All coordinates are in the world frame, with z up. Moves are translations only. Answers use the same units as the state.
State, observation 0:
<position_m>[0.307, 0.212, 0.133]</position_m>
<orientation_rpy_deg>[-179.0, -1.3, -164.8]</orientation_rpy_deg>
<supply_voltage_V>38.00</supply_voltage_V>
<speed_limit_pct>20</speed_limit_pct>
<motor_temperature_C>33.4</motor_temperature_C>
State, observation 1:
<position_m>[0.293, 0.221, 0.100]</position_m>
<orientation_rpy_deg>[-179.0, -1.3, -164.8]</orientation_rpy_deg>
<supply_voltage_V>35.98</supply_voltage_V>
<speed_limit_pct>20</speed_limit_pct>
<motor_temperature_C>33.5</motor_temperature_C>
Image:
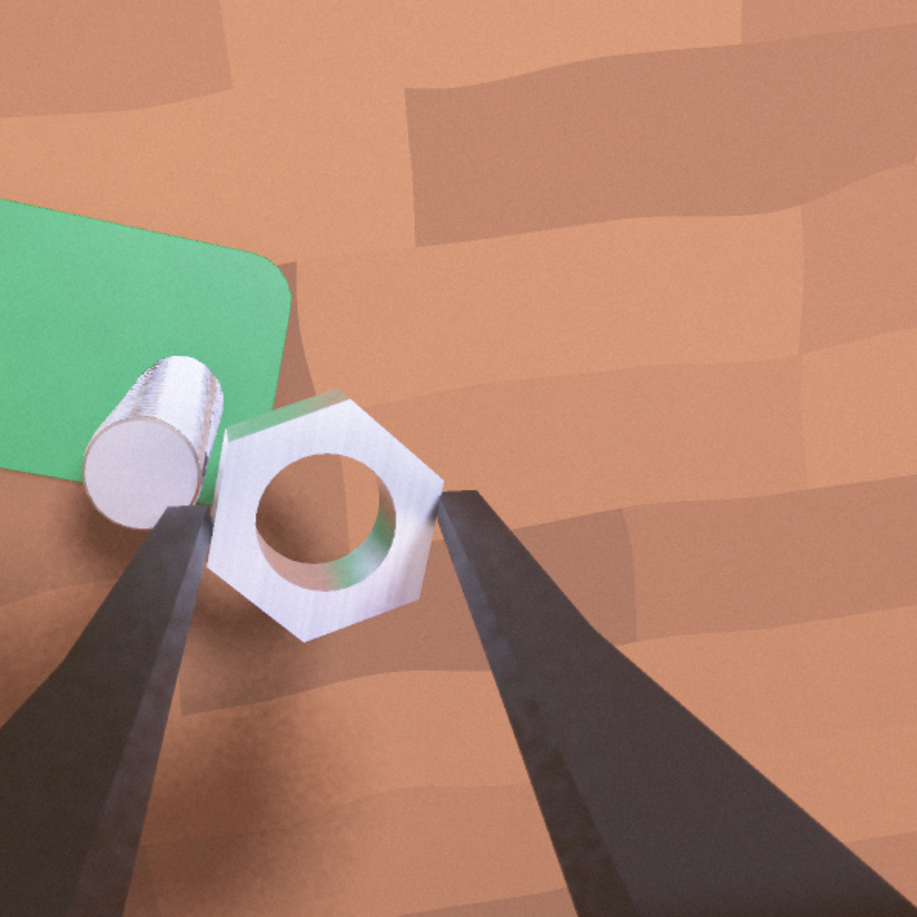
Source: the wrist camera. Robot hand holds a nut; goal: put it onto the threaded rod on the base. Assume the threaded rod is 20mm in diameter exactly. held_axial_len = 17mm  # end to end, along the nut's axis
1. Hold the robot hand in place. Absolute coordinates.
[0.293, 0.221, 0.100]
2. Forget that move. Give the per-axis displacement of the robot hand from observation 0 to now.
[-0.014, 0.009, -0.033]
